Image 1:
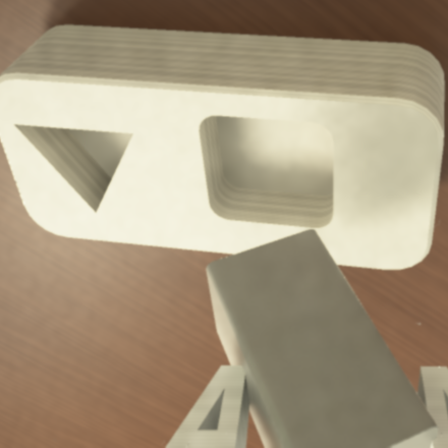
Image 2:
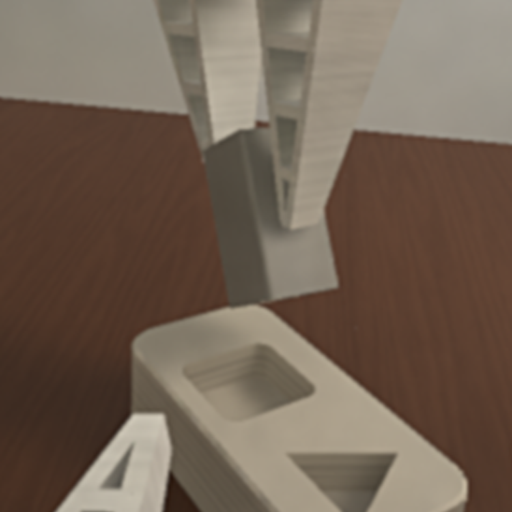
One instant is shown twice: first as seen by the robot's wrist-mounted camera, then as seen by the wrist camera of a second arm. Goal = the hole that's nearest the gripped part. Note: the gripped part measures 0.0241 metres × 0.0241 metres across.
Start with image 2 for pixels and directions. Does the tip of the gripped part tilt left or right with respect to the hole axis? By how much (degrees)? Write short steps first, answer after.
Tip at (283, 298)
30 mm back along its center line: (265, 197)
If it were straight, that would be at (292, 203)
The difference has a component of 27.3 px left
At about 3.51 px/mm, that's 27.3 / 3.51 = 7.8 mm
Its rear end leans asin(7.8 / 30) = 15° that way, so its tip points right
Answer: right, 15 deg

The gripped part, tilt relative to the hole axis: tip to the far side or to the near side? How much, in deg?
near side, 30 deg

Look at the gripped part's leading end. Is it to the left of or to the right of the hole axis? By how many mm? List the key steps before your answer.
Tip at (283, 298), hole at (248, 379)
Gap along the axis ≈ 21.4 mm
Pushed straight in, it lands at (278, 361)
Its miss has a component of 28.1 px right
Scale that way ≈ 3.42 px/mm
Offset = 28.1 / 3.42 = 8.2 mm
Answer: right, 8.2 mm

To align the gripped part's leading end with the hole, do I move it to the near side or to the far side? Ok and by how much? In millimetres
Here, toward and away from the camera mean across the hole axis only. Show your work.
Image 2: tip at (283, 298), hole at (248, 379)
Image 1: tip at (265, 282), hole at (267, 174)
Let g be the gap along the axis, d the offset away from image 2's camera, and s the offset to the right in image 2
s ≈ 8.2 mm
In image 2 it looks 23.2 mm out along the axis: 0.82 g + 0.57 d - 0.01 s = 23.2
In image 1 it looks 7.2 mm across the axis (right is positive): 0.96 d - 0.29 s = 7.2
Solving: g = 21.5 mm, d = 10.0 mm
Answer: near side, 10.0 mm
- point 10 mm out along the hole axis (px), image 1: (258, 202)
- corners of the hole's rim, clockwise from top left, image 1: (196, 113), (333, 123), (333, 230), (211, 218)
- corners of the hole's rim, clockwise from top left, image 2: (176, 367), (264, 340), (322, 391), (229, 426)
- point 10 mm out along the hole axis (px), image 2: (250, 349)
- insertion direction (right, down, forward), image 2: [-0.09, 0.93, 0.36]
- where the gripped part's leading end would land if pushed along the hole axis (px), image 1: (284, 217)

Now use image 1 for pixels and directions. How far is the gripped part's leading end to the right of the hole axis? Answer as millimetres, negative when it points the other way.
6.8

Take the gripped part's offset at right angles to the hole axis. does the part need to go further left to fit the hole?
yes

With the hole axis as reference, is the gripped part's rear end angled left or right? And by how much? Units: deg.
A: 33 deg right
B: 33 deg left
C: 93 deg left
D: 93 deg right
A

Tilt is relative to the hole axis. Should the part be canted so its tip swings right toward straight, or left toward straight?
Right
